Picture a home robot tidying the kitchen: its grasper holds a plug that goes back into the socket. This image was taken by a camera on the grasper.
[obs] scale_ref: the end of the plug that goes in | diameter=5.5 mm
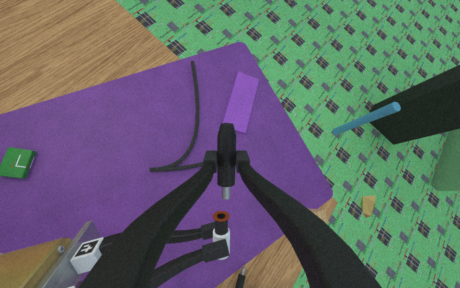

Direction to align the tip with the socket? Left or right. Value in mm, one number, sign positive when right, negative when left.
-3
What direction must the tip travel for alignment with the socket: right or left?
Left
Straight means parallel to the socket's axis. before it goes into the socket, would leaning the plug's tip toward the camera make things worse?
yes
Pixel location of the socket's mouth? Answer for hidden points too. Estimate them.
(221, 216)
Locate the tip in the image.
(225, 198)
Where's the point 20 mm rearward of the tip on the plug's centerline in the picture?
(226, 170)
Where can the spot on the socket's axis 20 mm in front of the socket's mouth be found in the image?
(221, 190)
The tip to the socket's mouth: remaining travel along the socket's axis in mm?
14 mm
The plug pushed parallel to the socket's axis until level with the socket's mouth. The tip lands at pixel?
(225, 216)
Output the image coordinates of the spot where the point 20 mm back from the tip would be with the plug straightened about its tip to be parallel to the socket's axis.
(225, 170)
